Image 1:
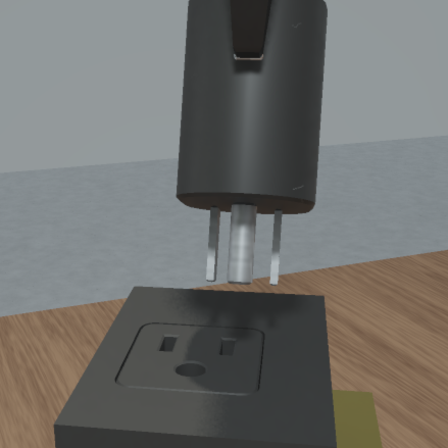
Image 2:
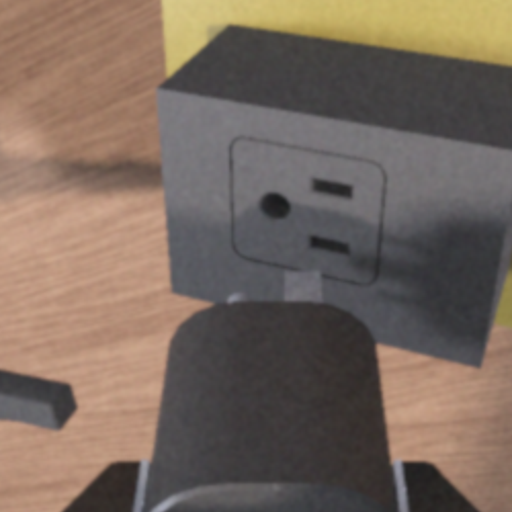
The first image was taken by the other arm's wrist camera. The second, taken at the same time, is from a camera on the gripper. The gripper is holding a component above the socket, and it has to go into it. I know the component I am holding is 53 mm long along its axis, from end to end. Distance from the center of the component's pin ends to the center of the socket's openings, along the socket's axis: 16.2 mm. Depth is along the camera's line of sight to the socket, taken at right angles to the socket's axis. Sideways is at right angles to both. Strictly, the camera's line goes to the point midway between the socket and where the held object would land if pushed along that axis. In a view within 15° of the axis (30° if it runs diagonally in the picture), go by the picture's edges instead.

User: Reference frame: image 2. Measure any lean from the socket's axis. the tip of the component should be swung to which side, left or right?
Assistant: right
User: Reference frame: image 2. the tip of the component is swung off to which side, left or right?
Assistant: left
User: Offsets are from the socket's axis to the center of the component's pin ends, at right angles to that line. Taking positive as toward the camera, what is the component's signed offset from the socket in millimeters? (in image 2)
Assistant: -8.4 mm
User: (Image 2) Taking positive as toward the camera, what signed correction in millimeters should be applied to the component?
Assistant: +8.4 mm
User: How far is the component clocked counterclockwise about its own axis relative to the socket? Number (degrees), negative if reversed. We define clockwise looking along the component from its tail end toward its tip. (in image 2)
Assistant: 0
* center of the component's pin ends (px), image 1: [240, 283]
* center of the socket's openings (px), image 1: [194, 355]
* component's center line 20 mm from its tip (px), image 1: [247, 182]
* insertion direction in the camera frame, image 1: [0.01, 0.94, 0.35]
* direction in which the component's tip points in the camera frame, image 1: [-0.06, 1.00, 0.01]
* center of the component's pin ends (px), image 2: [273, 301]
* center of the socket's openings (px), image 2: [304, 213]
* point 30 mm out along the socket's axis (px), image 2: [244, 306]
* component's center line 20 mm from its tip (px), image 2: [272, 379]
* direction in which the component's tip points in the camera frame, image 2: [0.00, -0.58, 0.82]
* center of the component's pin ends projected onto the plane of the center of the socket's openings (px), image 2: [303, 252]
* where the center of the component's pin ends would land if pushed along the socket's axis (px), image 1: [239, 358]
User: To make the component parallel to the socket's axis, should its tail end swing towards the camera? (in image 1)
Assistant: yes
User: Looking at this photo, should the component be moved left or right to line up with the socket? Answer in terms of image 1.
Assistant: It should be moved left.
